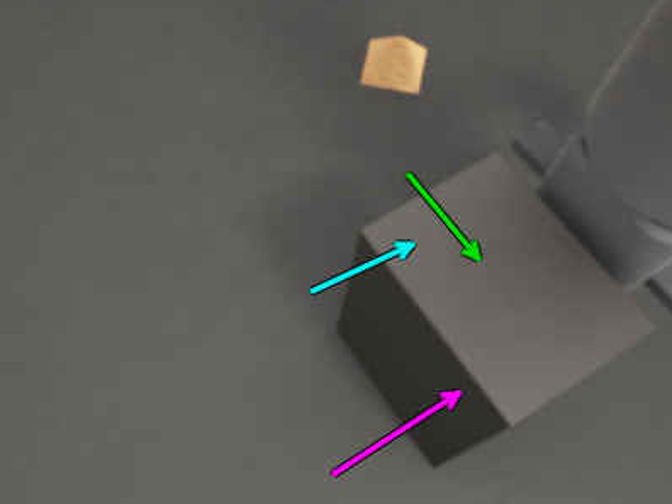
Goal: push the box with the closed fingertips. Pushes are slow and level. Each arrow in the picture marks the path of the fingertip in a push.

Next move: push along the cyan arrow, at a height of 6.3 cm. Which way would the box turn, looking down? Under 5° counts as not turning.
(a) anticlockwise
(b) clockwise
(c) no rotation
b
